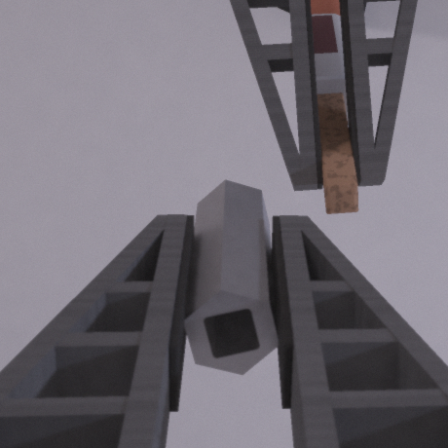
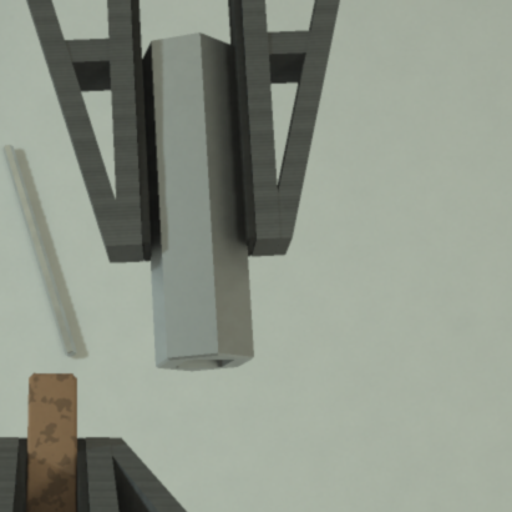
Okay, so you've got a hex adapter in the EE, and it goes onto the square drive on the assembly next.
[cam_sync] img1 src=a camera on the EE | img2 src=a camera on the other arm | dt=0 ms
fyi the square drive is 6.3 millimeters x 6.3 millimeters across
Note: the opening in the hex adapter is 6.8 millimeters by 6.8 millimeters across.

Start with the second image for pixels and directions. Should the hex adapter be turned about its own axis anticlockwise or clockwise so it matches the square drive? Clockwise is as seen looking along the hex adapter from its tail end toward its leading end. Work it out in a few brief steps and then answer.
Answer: Across its leading end, its midline runs from x=161, y=364 to x=246, y=363
Matched to the square drive, that would run from x=160, y=365 to x=248, y=362
So it's rolled about 7° anticlockwise
So: Clockwise
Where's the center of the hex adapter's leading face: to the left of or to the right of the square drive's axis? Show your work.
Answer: Leading end at x=204, y=363, square drive at x=53, y=379
Gap along the axis ≈ 2.2 mm
Pushed straight on, it lands at x=205, y=378
Its miss has a component of 152.1 px to the right
Scale that way ≈ 7.42 px/mm
Offset = 152.1 / 7.42 = 20.5 mm
So: Right
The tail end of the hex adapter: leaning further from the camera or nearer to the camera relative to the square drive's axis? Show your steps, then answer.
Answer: Leading end at x=204, y=363
30 mm back along its center line: x=192, y=152
If it were straight, that would be at x=196, y=173
The difference has a component of 25.7 px nearer to the camera
At about 3.77 px/mm, that's 25.7 / 3.77 = 6.8 mm
Its tail end leans asin(6.8 / 30) = 13° that way, so its leading end points further from the camera
So: Nearer
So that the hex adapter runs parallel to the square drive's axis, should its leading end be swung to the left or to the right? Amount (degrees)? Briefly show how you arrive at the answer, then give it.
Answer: Leading end at x=204, y=363
30 mm back along its center line: x=192, y=152
If it were straight, that would be at x=196, y=173
The difference has a component of 5.8 px to the left
At about 6.95 px/mm, that's 5.8 / 6.95 = 0.8 mm
Its tail end leans asin(0.8 / 30) = 2° that way, so its leading end points to the right
So: Left, 2 deg
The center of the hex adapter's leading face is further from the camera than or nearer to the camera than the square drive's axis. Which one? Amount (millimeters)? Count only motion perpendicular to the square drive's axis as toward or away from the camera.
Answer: Further, 0.7 mm
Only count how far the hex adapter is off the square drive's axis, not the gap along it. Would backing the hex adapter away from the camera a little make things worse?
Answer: Yes
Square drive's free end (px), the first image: x=342, y=202
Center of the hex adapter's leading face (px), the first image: x=233, y=213
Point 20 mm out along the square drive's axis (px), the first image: x=350, y=268
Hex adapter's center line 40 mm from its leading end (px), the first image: x=232, y=317
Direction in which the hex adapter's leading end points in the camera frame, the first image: [-0.14, -0.34, 0.93]
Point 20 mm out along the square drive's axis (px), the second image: x=54, y=247
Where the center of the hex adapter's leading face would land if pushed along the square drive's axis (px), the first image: x=234, y=206
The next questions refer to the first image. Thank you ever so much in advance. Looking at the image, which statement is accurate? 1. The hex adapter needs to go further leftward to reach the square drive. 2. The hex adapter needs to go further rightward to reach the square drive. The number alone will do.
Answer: 2
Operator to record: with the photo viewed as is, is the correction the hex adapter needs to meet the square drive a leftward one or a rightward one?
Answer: Rightward
